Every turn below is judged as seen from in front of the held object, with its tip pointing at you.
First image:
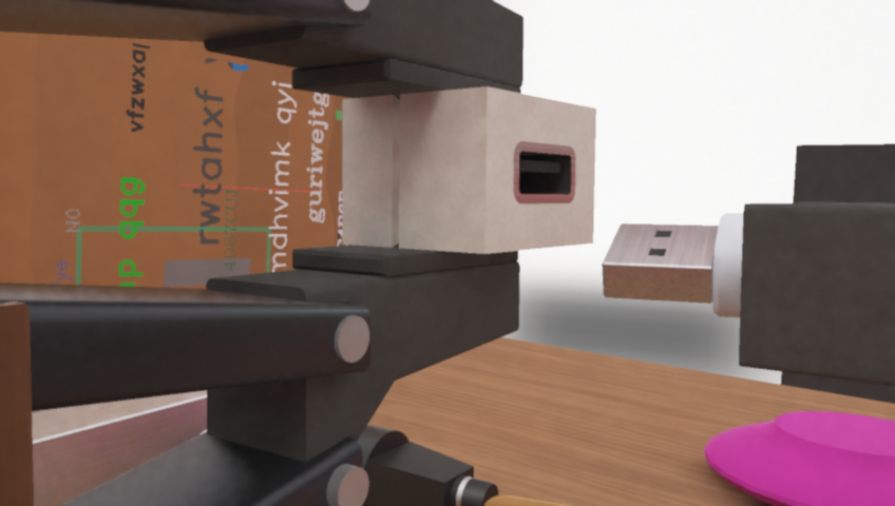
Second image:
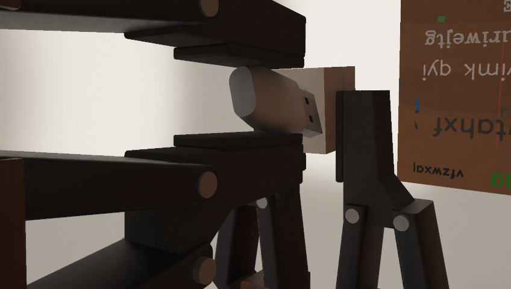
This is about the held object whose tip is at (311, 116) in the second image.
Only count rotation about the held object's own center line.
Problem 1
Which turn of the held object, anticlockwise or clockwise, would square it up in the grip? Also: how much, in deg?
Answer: Anticlockwise, 21°
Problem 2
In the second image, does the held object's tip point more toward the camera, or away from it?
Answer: Away
